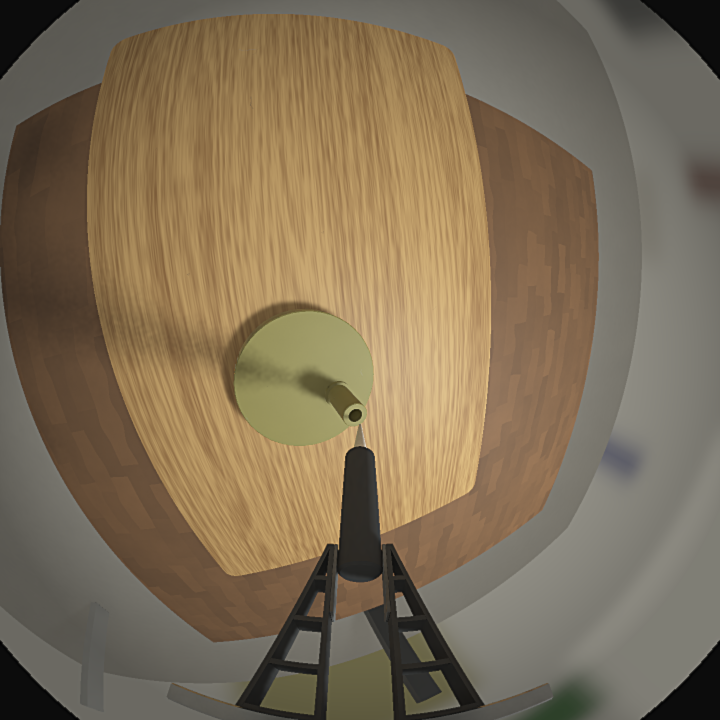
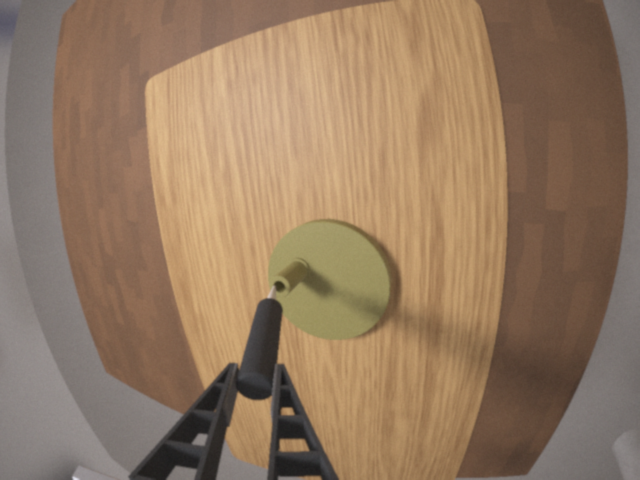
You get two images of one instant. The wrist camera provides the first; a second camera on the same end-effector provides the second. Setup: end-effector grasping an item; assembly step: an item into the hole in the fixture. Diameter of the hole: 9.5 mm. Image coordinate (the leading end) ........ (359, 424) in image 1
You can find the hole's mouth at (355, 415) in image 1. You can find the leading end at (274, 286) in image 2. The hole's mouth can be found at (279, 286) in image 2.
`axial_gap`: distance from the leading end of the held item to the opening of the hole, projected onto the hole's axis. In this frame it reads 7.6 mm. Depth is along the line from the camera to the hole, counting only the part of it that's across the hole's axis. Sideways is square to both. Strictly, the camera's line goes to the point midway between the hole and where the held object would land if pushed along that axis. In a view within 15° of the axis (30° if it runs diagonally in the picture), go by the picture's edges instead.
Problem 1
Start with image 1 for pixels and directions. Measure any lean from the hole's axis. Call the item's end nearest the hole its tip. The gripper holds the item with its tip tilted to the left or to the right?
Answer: The tip is tilted to the right.

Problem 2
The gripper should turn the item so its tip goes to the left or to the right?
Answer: So the tip goes to the left.

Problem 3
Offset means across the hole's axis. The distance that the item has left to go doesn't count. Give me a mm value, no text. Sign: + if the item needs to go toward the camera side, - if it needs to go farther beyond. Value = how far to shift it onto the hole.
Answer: 2.7

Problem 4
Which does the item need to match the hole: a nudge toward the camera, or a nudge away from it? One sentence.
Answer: It needs a nudge toward the camera.
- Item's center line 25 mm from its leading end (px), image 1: (359, 447)
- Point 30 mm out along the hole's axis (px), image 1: (374, 438)
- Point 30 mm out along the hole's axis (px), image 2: (259, 304)
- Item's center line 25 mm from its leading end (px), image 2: (271, 302)
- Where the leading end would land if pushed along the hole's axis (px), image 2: (279, 282)
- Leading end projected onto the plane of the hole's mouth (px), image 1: (355, 419)

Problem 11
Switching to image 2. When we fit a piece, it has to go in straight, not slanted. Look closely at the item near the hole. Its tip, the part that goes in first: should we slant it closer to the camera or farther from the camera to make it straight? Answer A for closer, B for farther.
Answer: A
